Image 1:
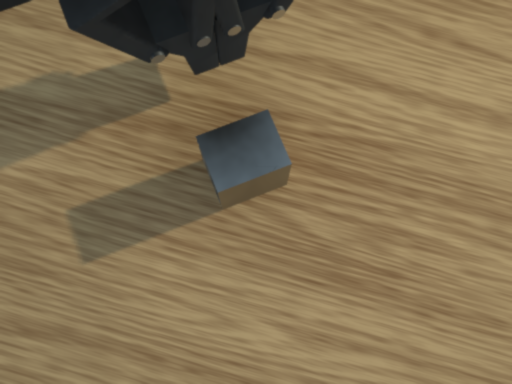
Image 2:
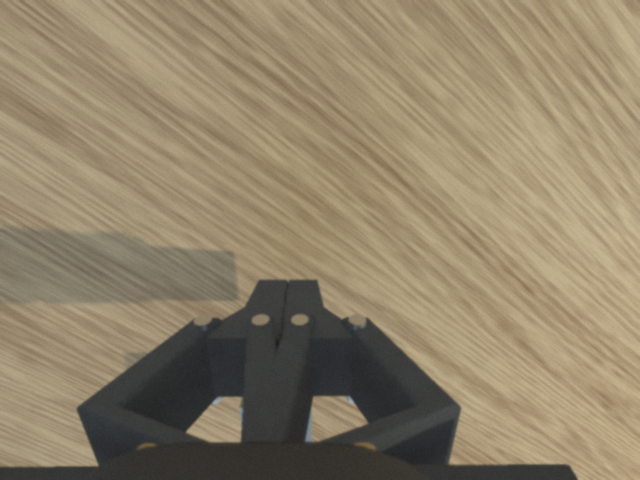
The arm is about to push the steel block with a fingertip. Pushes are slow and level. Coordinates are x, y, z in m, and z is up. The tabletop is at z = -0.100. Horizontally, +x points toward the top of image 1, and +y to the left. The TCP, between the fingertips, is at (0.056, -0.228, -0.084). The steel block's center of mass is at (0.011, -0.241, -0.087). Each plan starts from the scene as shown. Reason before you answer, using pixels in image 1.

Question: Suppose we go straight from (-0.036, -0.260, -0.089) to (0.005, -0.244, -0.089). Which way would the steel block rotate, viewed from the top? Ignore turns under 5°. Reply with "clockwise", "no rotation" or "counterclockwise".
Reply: Center of mass: (244, 162)
Path: (300, 299) to (251, 181)
The line of the push goes through the center of mass.
That leaves almost no lever to turn it.
Answer: no rotation

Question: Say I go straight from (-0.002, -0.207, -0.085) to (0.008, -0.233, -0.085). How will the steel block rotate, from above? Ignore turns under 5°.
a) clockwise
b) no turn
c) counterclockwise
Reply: Center of mass: (244, 162)
Path: (142, 199) to (220, 169)
The line of the push goes through the center of mass.
That leaves almost no lever to turn it.
Answer: b

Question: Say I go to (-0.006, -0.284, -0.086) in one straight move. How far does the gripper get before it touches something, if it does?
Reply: Path of the gripper's tip: (209, 41) to (370, 210)
Height above the table: 0.016 m to 0.014 m
After 0.027 m, a finger hits the steel block at (249, 117).
Answer: About 0.027 m
